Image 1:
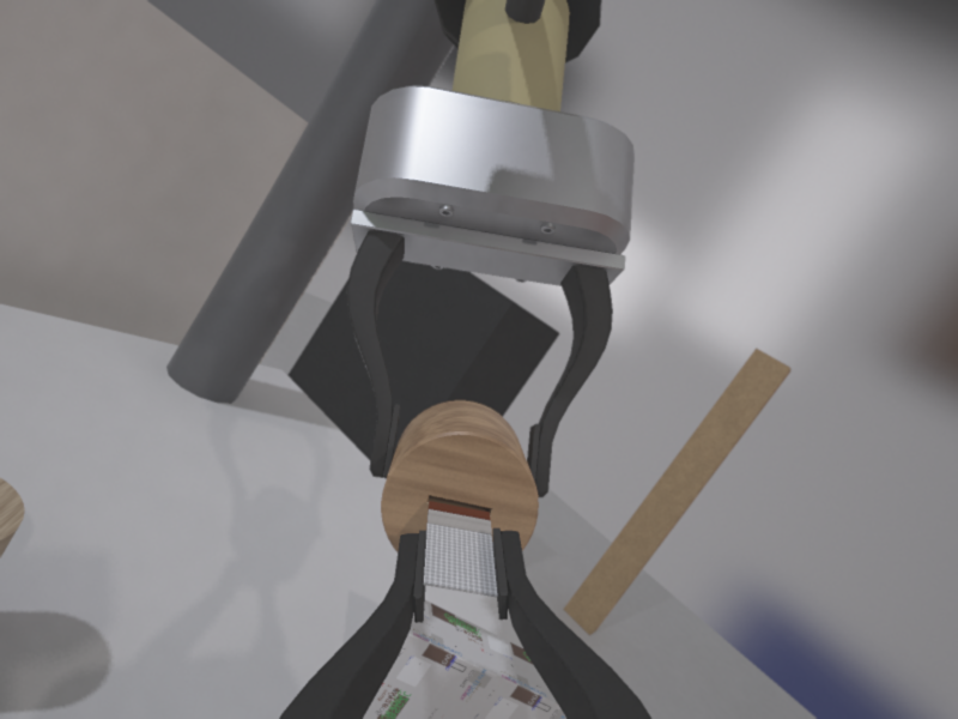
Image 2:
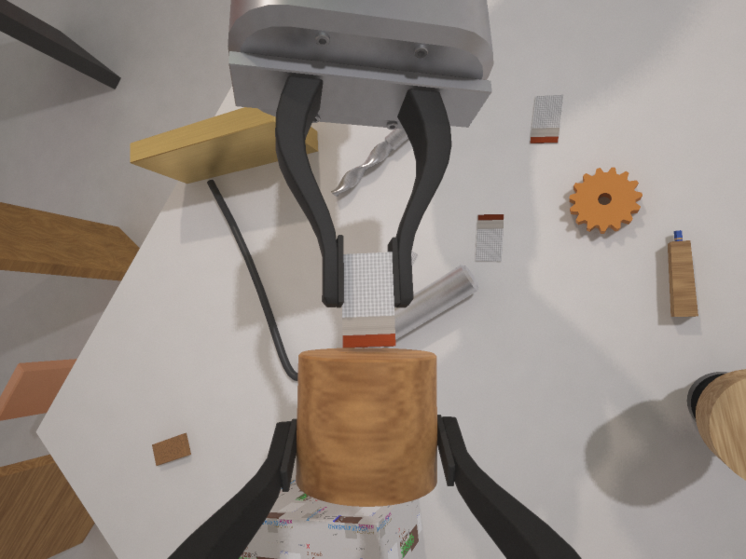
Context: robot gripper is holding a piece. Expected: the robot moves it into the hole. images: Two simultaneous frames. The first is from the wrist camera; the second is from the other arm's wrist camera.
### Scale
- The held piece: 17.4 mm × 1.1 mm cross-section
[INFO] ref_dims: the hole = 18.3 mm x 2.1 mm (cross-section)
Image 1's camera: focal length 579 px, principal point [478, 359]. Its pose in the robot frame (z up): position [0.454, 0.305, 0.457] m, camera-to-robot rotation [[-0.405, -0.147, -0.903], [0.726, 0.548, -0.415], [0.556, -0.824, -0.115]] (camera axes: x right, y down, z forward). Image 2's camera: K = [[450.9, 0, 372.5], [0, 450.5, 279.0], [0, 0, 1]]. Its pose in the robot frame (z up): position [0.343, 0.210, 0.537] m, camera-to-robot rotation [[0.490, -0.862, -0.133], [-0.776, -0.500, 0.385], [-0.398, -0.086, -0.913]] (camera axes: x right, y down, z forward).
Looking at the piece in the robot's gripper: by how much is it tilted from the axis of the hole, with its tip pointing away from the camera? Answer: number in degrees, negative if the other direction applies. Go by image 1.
-11
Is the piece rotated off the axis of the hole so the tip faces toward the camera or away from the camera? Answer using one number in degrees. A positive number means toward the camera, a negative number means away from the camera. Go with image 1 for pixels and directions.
11
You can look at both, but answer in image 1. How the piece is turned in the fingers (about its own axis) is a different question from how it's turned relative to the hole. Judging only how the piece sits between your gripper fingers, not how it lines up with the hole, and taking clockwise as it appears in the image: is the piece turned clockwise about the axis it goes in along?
Yes
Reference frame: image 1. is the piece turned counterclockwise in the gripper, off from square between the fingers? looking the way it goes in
no
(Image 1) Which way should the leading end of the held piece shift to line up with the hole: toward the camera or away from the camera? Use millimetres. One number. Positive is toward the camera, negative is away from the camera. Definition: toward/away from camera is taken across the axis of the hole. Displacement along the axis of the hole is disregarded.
0
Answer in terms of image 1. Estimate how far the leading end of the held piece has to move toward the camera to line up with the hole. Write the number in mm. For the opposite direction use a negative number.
0
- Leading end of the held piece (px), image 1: [459, 508]
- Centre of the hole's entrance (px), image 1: [459, 505]
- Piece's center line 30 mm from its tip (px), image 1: [460, 583]
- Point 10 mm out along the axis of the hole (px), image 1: [460, 520]
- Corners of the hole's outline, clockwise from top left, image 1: [429, 495], [491, 509], [490, 515], [427, 502]
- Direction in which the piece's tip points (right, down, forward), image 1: [-0.04, -0.34, 0.94]
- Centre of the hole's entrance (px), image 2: [368, 353]
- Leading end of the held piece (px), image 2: [369, 347]
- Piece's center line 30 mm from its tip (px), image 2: [366, 259]
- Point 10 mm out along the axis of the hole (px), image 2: [368, 322]
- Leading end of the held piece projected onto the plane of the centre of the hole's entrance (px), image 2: [369, 353]
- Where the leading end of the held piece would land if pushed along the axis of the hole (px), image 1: [459, 505]
